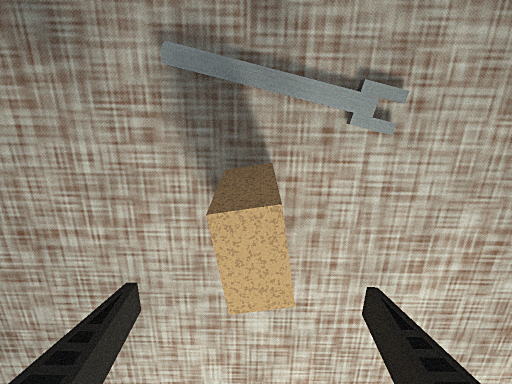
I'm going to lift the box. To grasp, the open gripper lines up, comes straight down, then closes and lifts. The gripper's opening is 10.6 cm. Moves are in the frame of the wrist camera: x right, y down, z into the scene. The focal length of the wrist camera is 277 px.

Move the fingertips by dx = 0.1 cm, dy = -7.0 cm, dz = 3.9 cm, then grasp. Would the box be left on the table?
Yes.

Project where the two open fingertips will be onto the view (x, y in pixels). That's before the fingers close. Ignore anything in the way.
(168, 158) and (341, 162)

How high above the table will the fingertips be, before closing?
4.0 cm

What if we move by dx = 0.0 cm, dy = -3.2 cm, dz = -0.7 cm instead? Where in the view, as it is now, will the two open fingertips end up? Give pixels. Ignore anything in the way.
(132, 231) and (370, 236)

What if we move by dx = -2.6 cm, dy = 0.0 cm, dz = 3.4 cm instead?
(119, 275) and (298, 278)
